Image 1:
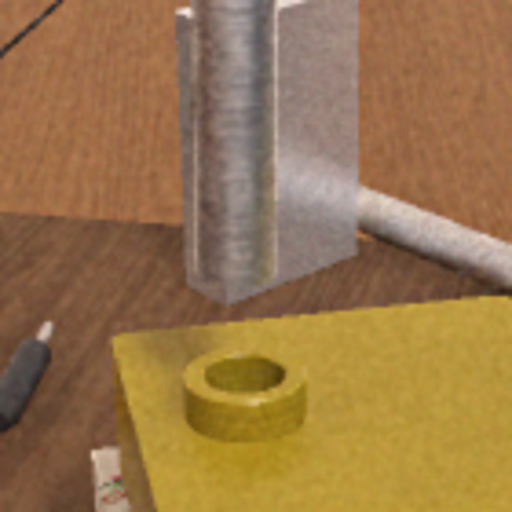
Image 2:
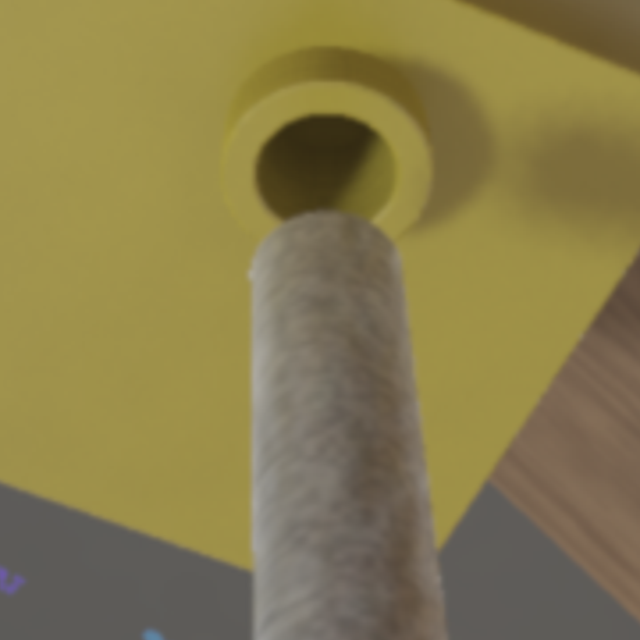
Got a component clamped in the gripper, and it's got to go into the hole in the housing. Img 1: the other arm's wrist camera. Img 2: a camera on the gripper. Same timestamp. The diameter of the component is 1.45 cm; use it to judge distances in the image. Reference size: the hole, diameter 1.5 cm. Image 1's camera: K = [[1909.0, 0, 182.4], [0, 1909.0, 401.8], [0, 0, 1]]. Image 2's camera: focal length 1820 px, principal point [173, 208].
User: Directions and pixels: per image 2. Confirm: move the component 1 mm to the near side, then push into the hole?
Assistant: No. That move goes the wrong way. Tilt the component's rear end 3° to the near side, pivoting on its tip. Shift the component 1 mm to the far side. Then guide it straight in.
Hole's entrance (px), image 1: [244, 372]
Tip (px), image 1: [235, 271]
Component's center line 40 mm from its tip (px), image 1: [234, 49]
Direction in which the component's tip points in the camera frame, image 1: [0.02, 0.90, 0.43]
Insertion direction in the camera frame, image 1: [0.04, 0.88, 0.48]
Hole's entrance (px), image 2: [326, 176]
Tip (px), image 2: [326, 273]
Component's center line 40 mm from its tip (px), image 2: [346, 577]
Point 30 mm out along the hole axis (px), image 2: [328, 342]
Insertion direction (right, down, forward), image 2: [0.06, -0.52, 0.85]
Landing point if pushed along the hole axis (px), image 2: [325, 165]
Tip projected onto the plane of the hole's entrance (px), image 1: [238, 375]

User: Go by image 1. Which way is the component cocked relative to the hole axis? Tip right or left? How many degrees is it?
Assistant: Left, 1°

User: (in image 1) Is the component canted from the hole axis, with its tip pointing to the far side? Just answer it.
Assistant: No

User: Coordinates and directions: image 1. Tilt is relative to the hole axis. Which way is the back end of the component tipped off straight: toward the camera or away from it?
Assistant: The back end is tipped away from the camera.
